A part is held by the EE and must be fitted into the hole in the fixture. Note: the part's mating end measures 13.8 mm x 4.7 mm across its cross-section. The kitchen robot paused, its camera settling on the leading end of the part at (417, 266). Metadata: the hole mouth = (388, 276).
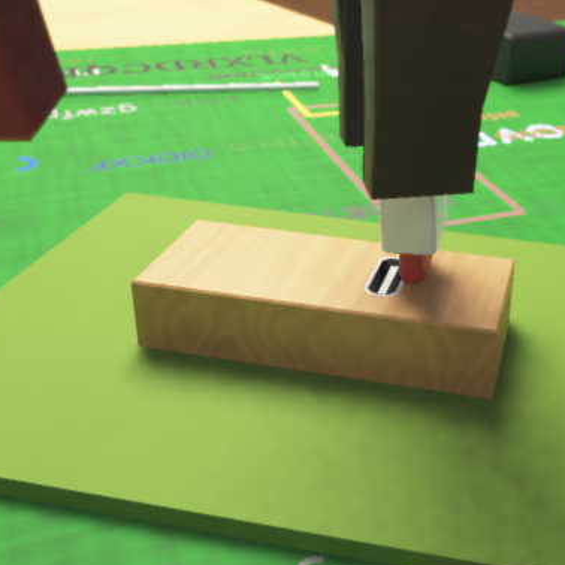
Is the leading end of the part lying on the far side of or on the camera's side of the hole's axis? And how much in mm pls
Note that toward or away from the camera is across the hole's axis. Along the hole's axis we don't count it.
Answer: 2.4 mm to the far side
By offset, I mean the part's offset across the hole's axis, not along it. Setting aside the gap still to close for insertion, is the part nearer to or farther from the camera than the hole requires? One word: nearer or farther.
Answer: farther
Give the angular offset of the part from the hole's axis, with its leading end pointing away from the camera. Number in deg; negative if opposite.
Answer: 1
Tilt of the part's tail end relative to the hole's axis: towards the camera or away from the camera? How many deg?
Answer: 1 deg towards
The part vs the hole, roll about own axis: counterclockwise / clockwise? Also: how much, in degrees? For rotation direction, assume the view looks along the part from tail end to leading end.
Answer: 2 deg counterclockwise
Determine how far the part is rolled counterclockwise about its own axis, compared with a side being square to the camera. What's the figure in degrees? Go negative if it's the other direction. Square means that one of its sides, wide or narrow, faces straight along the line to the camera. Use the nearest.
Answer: -11
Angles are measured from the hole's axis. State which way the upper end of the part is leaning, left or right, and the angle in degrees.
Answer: Left, 5 degrees
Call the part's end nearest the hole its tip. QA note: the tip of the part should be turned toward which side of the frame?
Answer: Left
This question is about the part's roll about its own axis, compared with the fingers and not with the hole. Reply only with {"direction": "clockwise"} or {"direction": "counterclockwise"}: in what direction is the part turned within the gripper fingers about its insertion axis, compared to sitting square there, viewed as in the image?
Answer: {"direction": "clockwise"}
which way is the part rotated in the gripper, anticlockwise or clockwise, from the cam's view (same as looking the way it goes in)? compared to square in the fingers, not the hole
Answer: clockwise
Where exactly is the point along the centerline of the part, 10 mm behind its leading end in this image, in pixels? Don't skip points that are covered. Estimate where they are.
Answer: (414, 220)
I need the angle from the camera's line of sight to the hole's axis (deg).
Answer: 61
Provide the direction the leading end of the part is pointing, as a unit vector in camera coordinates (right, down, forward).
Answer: [0.04, 0.90, 0.44]
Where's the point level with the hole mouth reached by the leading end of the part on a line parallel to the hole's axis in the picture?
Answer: (417, 271)
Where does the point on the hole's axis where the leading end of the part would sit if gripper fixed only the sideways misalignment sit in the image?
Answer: (388, 271)
